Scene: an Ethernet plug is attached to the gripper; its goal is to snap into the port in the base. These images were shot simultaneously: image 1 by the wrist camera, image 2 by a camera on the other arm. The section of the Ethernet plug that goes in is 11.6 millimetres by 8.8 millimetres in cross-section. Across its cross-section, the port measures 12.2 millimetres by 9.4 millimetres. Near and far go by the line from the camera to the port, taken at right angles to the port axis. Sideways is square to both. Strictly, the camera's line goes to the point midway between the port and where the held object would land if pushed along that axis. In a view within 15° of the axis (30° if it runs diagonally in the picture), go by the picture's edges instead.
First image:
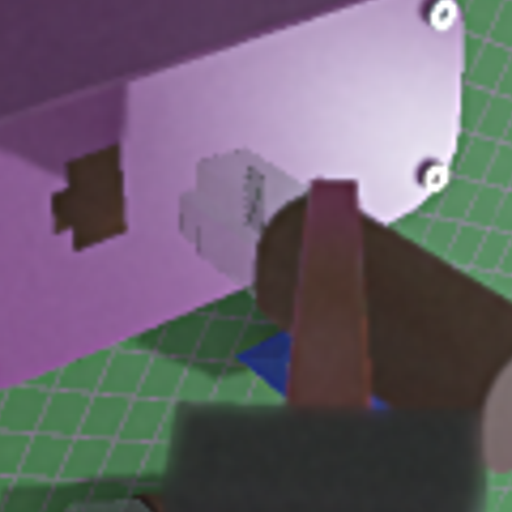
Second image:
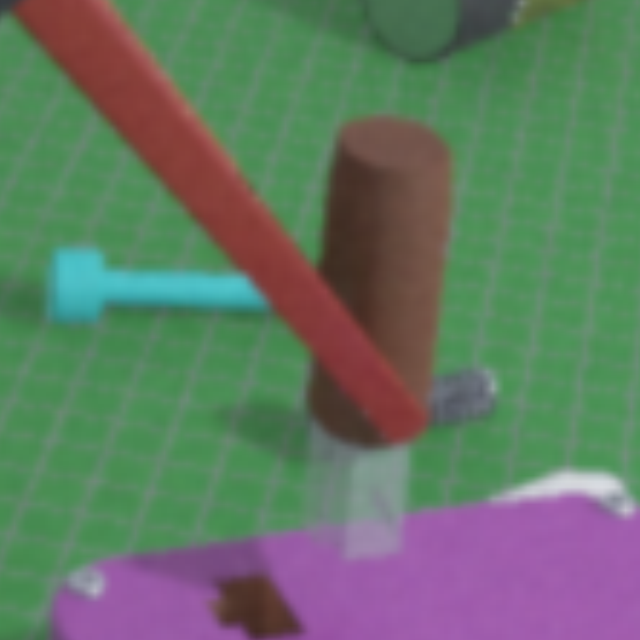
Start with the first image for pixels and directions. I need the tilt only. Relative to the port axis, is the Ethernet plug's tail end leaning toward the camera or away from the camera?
Toward
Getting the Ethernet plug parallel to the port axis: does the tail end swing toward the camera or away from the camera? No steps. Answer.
Away
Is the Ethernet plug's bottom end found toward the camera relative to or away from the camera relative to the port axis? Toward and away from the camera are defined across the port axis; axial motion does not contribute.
Away
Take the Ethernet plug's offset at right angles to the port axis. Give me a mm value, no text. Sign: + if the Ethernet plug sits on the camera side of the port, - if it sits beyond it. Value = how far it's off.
-7
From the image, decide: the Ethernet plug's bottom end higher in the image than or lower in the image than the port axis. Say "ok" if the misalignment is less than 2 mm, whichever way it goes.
Higher
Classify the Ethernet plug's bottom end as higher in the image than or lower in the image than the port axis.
Higher
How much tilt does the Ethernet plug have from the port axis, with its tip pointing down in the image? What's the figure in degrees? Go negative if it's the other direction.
2
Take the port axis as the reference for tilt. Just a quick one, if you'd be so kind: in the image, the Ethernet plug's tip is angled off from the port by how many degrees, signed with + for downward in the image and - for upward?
+2°
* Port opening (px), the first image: (96, 198)
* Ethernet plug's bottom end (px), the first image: (219, 200)
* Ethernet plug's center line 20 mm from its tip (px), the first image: (330, 276)
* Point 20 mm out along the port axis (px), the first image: (195, 283)
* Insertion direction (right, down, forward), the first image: [-0.63, -0.33, 0.70]
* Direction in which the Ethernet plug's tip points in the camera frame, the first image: [-0.63, -0.27, 0.73]
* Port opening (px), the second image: (259, 607)
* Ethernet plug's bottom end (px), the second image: (354, 531)
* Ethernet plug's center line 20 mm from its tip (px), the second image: (369, 378)
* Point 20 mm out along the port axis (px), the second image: (277, 462)
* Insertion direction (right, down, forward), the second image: [-0.09, 0.86, 0.50]
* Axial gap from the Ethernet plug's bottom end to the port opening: 9 mm
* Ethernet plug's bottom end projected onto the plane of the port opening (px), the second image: (345, 593)
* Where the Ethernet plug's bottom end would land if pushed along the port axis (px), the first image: (177, 167)
